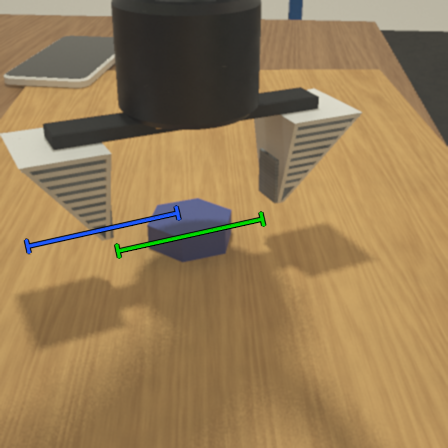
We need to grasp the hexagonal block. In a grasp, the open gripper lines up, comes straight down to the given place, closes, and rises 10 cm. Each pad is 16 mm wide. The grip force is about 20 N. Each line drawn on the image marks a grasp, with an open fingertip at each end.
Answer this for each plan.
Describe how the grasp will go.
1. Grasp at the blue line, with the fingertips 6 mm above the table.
A finger hits the hexagonal block on the way in.
